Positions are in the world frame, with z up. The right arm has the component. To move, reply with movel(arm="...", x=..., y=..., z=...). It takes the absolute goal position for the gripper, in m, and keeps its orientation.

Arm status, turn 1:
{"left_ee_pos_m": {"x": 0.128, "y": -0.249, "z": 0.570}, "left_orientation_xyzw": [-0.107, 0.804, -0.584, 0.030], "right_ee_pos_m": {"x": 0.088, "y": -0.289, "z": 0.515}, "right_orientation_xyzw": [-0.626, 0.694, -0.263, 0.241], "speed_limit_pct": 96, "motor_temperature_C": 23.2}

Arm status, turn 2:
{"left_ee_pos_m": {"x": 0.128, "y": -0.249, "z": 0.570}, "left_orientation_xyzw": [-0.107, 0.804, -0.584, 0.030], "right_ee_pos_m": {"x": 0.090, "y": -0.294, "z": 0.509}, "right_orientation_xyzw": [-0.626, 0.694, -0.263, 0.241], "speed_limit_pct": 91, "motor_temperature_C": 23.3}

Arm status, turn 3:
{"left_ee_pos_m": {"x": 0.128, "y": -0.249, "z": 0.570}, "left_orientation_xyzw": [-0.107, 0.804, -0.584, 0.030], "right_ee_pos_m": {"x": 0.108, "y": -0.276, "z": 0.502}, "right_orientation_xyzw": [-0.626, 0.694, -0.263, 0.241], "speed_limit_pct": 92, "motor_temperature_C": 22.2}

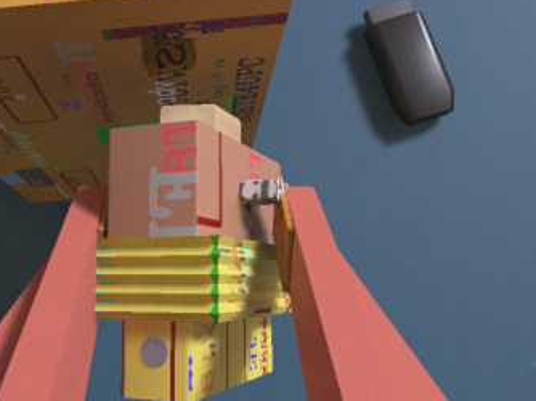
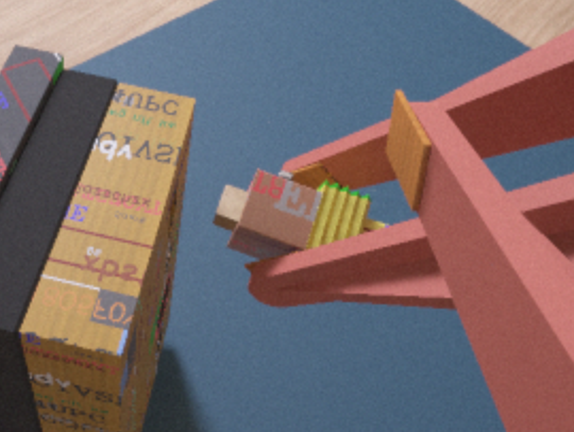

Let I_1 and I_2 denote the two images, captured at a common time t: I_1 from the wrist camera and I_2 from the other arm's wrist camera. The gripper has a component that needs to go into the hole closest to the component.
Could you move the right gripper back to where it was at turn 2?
movel(arm="right", x=0.090, y=-0.294, z=0.509)

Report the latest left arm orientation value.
[-0.107, 0.804, -0.584, 0.030]
